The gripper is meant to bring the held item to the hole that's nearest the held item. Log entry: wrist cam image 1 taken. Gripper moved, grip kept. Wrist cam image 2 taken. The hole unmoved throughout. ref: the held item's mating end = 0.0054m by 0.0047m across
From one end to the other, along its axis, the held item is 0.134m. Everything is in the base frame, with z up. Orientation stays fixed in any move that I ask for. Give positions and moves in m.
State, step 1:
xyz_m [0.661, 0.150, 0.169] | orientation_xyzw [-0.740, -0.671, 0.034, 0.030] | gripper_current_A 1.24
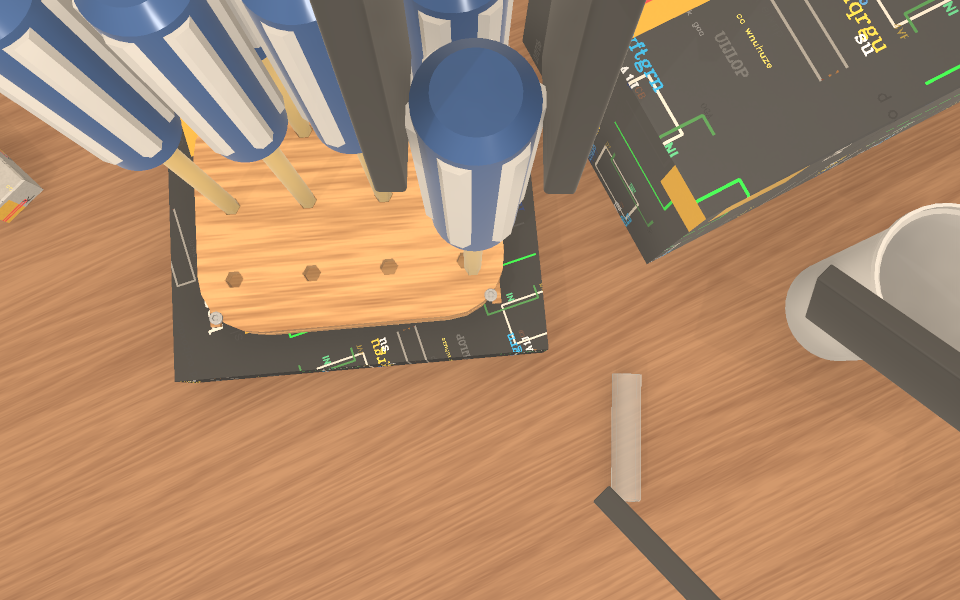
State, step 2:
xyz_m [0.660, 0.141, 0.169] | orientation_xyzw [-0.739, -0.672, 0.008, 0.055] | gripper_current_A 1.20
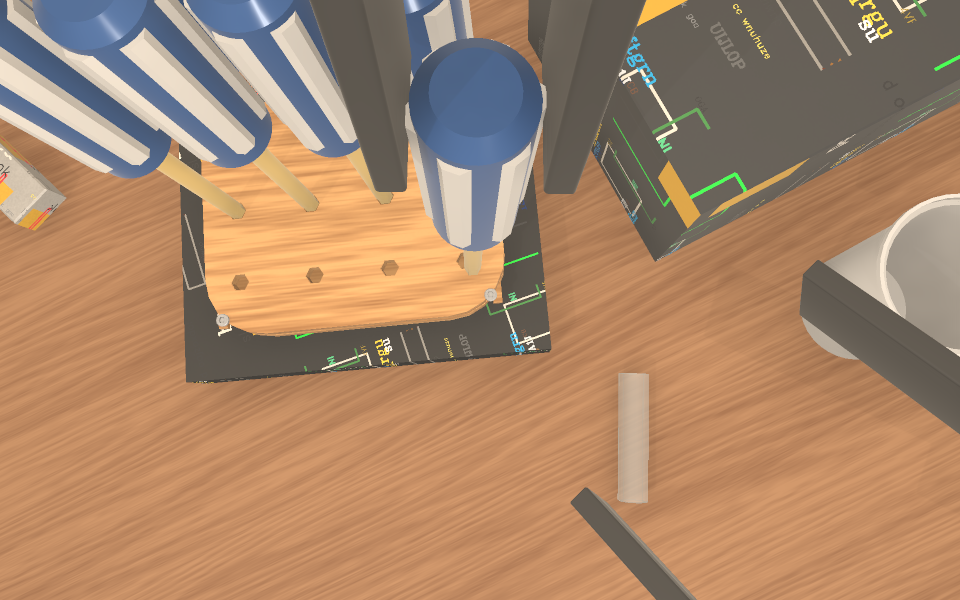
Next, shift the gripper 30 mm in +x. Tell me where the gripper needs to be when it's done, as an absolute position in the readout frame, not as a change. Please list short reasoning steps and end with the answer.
Now at [0.660, 0.141, 0.169]
Move by [0.030, 0.000, 0.000]
x: 0.660 + 0.030 = 0.690
y: 0.141 + 0.000 = 0.141
z: 0.169 + 0.000 = 0.169
Answer: [0.690, 0.141, 0.169]

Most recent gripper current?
1.20 A

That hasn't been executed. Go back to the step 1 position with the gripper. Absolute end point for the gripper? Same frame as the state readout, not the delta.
[0.661, 0.150, 0.169]
